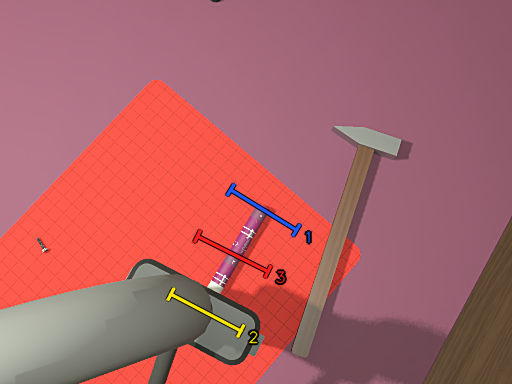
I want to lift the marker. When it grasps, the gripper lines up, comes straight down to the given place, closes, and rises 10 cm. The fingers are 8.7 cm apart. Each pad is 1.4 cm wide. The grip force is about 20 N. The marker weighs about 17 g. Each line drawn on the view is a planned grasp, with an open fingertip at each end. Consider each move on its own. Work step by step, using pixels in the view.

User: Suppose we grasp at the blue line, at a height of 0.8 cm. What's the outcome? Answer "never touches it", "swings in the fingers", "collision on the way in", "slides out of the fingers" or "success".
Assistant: Open fingertips: (230, 189) and (296, 230)
Way in: clear.
The fingers overlap it by 0.8 cm from their tips.
Width at the pads: 1.5 cm
Once gripped, the pads press on it about 5° from head-on.
Weight: about 17 g
Center of mass: (231, 260), 6.7 cm horizontally from the middle of where it's gripped
The pads can hold that.
Answer: success

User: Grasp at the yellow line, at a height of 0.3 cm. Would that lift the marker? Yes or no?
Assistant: Open fingertips: (170, 294) and (240, 330)
Way in: clear.
The fingers overlap it by 1.3 cm from their tips.
Width at the pads: 1.5 cm
Once gripped, the pads press on it head-on.
Weight: about 17 g
Center of mass: (231, 260), 6.4 cm horizontally from the middle of where it's gripped
The pads can hold that.
Answer: Yes
